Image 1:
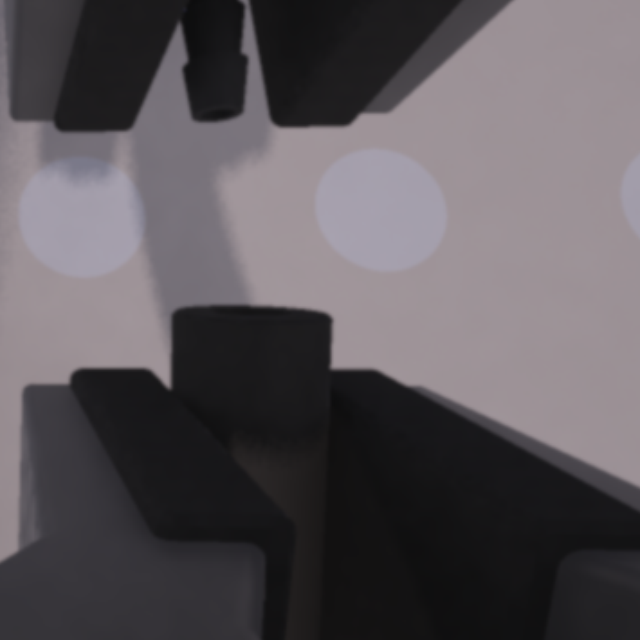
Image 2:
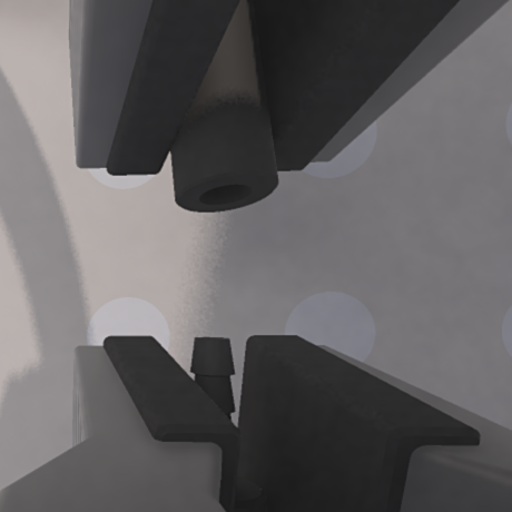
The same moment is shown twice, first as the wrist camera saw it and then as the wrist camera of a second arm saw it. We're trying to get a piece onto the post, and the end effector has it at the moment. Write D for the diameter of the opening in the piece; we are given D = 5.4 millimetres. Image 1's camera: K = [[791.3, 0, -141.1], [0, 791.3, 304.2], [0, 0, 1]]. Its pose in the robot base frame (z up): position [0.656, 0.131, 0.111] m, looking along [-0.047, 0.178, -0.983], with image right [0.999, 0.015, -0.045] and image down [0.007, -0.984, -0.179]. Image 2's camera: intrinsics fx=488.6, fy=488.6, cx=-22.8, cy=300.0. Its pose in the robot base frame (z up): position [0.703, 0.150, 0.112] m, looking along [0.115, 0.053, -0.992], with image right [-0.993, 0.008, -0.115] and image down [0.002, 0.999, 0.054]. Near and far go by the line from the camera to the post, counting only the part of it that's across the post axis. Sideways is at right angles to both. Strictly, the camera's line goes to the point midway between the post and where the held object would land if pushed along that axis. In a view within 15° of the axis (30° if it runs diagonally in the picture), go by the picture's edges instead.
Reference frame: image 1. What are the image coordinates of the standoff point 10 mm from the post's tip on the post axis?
(223, 235)
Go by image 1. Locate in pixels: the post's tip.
(217, 114)
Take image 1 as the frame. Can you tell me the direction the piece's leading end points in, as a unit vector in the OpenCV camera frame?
[-0.02, -1.00, -0.10]
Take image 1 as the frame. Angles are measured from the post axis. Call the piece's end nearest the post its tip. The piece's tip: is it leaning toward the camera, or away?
toward
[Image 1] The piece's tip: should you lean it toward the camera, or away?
away
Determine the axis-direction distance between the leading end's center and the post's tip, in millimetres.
16.5
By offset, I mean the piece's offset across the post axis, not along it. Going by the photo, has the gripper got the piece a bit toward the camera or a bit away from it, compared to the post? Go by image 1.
A bit toward the camera, 3.9 mm.
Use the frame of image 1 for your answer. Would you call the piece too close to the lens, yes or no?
Yes
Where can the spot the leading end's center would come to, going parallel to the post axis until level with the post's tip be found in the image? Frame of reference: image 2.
(226, 340)
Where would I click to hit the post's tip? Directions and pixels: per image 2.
(211, 338)
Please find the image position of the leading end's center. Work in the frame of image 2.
(225, 195)
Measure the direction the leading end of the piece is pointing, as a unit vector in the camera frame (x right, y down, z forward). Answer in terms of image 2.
[-0.01, 0.97, -0.22]
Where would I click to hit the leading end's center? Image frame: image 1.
(249, 311)
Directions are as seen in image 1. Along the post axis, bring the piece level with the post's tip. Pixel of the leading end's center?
(237, 94)
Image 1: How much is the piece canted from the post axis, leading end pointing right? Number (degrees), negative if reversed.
+4
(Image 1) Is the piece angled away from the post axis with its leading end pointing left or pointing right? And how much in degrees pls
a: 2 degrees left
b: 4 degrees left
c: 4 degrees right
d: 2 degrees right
c
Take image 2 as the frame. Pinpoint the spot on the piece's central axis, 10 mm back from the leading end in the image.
(215, 116)
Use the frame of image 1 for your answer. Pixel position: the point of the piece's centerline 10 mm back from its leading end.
(245, 445)
